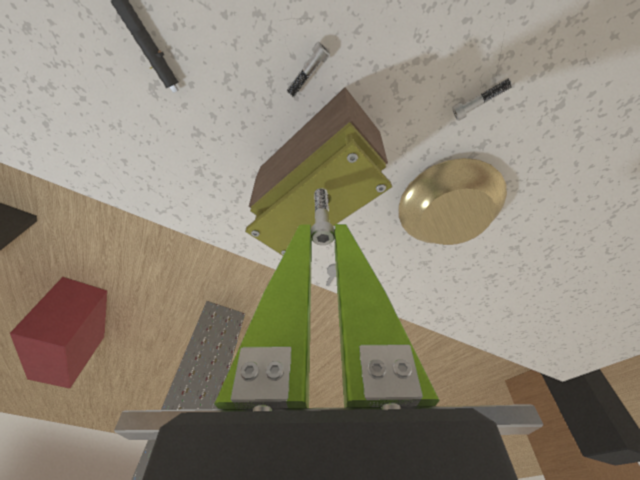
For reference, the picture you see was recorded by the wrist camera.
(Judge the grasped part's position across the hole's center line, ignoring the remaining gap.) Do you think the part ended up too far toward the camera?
Yes

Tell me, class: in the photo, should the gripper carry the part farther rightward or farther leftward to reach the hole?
It should carry it farther rightward.
